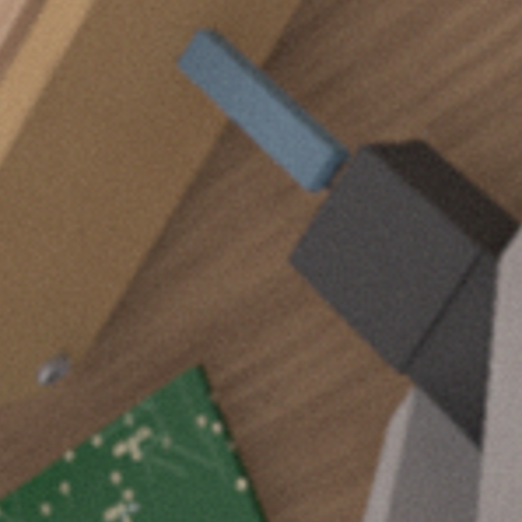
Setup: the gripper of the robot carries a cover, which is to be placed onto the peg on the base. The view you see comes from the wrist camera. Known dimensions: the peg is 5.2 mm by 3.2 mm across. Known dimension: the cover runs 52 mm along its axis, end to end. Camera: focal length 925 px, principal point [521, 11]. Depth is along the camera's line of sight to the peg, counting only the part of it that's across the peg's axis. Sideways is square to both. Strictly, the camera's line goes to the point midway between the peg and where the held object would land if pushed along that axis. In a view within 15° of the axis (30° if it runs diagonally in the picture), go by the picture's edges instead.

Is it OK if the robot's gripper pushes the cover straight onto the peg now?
Yes. It's lined up and straight, so slide it straight on.
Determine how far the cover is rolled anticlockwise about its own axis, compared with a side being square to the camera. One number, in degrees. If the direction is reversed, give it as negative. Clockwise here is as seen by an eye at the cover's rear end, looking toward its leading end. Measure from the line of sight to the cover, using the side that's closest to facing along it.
25
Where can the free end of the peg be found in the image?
[333, 175]
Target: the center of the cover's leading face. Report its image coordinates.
[357, 197]
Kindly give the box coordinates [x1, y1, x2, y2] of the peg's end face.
[314, 156, 352, 194]
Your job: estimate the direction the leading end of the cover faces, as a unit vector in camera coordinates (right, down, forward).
[-0.74, -0.55, 0.38]
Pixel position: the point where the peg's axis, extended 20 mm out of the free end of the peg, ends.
[469, 301]
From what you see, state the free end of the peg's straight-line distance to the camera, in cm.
10.2 cm
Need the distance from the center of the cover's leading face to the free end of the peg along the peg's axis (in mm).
3.8 mm
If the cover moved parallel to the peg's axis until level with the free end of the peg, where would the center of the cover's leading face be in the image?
[333, 175]
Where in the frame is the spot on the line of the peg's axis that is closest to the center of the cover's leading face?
[357, 197]
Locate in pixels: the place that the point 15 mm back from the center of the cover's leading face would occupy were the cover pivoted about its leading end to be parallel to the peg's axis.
[460, 293]
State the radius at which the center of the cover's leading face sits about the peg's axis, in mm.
0.0 mm
